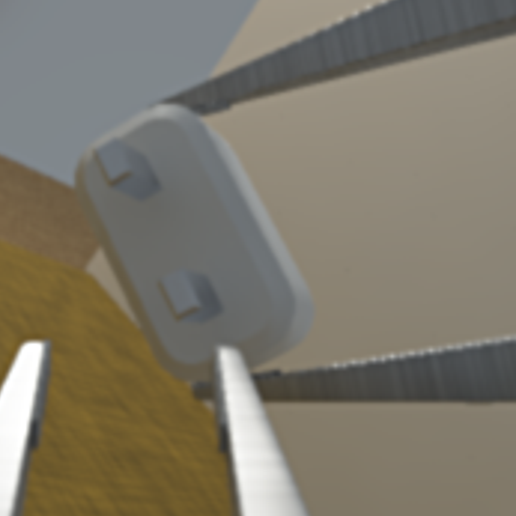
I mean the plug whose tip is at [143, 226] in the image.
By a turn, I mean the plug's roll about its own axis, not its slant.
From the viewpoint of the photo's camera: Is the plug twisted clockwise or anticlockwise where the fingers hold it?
Anticlockwise
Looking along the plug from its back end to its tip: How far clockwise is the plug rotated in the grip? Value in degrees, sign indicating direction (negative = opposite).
18
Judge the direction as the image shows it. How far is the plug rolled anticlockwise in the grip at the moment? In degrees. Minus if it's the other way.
18
